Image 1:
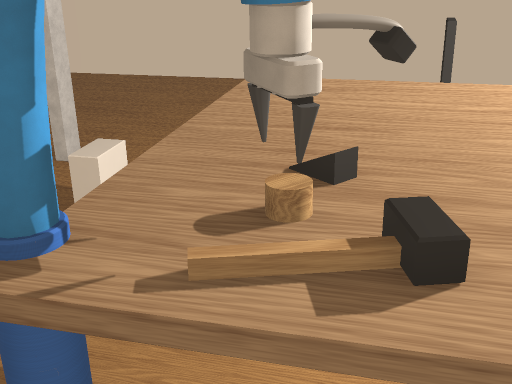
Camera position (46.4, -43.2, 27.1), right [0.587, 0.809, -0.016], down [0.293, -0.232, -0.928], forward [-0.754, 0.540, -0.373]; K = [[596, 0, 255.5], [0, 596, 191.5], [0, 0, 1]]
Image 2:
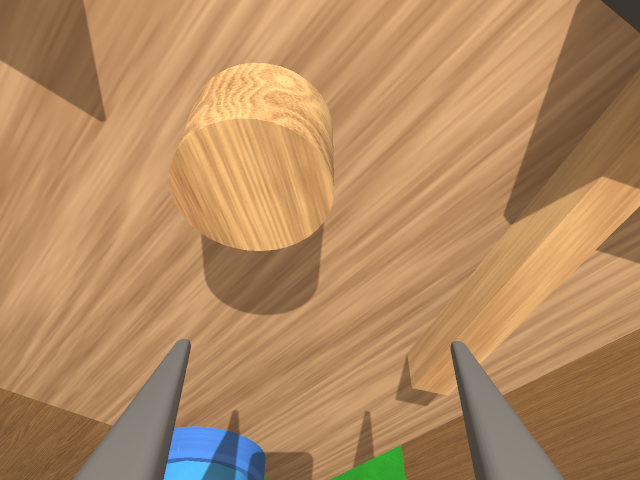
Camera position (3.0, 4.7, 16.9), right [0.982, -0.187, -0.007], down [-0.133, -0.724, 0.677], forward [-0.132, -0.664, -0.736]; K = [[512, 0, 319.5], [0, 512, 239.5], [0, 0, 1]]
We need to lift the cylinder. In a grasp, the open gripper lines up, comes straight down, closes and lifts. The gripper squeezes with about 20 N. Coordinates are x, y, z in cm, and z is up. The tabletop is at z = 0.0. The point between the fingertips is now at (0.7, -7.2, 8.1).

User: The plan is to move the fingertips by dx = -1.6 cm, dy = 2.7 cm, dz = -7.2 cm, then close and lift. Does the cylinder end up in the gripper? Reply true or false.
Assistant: true

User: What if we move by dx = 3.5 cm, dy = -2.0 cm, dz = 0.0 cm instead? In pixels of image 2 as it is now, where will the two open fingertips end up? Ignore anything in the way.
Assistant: (322, 369) and (568, 371)

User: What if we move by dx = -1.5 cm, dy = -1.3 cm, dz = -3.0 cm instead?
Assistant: (180, 299) and (393, 300)
